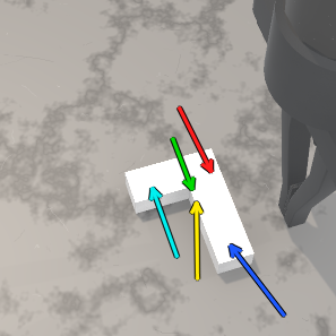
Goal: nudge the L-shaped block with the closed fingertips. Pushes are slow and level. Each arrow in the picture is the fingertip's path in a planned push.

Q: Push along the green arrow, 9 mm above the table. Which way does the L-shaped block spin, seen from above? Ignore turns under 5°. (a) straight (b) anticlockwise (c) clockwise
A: a
